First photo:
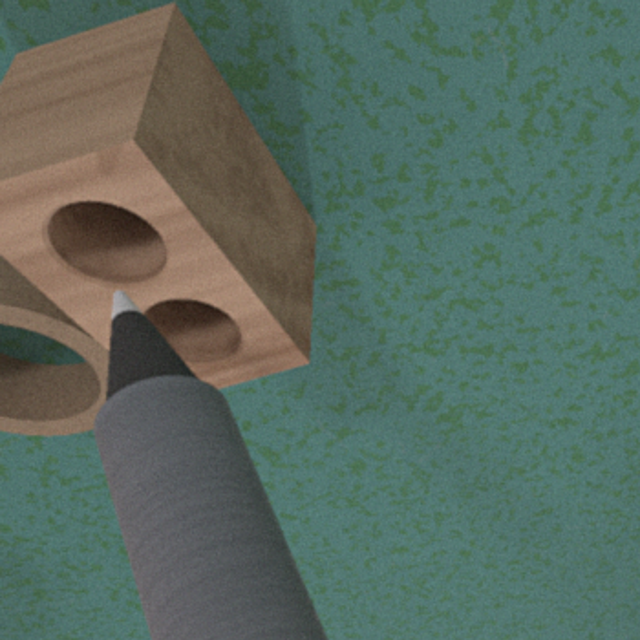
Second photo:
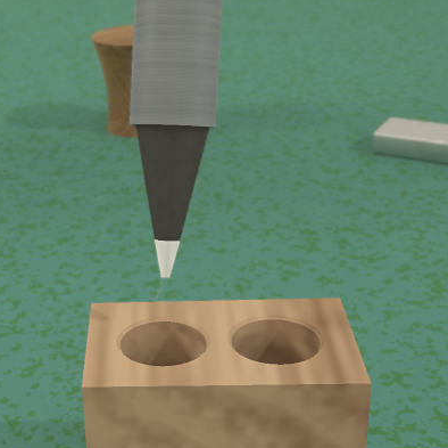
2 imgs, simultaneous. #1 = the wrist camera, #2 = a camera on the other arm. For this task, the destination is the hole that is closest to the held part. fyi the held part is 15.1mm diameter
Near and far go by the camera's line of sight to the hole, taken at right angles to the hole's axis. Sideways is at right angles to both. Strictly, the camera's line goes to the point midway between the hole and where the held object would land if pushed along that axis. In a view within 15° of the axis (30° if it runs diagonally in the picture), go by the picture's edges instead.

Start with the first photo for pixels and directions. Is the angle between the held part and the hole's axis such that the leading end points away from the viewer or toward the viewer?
away
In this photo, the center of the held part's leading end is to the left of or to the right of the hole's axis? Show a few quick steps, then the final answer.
Leading end at [119, 294], hole at [108, 247]
Gap along the axis ≈ 11.0 mm
Pushed straight in, it lands at [133, 244]
Its miss has a component of 23.1 px to the right
Scale that way ≈ 7.99 px/mm
Offset = 23.1 / 7.99 = 2.9 mm
Final answer: right
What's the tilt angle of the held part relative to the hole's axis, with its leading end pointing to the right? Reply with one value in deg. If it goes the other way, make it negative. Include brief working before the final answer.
Leading end at [119, 294]
50 mm back along its center line: [216, 568]
If it were straight, that would be at [32, 625]
The difference has a component of 158.9 px to the right
At about 10.76 px/mm, that's 158.9 / 10.76 = 14.8 mm
Its tail end leans asin(14.8 / 50) = 17° that way, so its leading end points to the left
Final answer: -17
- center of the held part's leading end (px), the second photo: [165, 277]
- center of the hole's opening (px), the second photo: [163, 340]
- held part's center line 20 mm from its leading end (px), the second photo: [170, 164]
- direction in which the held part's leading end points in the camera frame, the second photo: [-0.04, 1.00, 0.08]
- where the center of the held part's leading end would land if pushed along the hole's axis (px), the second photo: [166, 330]
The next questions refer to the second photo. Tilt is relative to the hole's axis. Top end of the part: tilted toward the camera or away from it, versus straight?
Away
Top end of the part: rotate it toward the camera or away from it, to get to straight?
Toward
